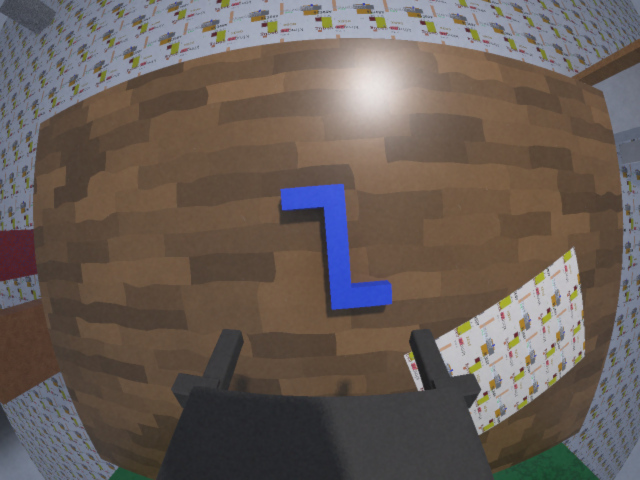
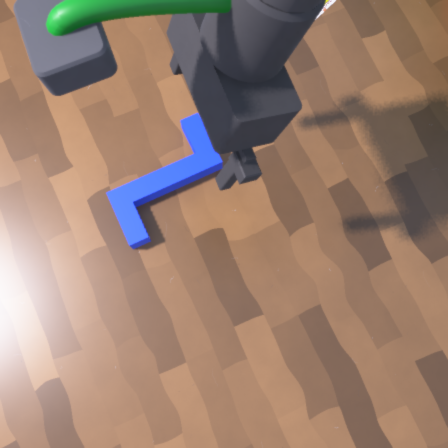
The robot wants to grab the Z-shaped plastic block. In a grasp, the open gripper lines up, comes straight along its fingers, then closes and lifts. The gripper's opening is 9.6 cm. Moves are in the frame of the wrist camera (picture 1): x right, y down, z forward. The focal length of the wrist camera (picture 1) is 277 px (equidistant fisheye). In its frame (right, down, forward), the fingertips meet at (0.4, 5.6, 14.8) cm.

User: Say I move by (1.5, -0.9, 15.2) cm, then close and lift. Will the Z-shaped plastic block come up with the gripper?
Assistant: No

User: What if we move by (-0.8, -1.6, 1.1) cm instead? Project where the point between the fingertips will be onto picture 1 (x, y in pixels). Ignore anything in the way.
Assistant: (313, 307)

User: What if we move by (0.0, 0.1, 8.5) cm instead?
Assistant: (324, 306)
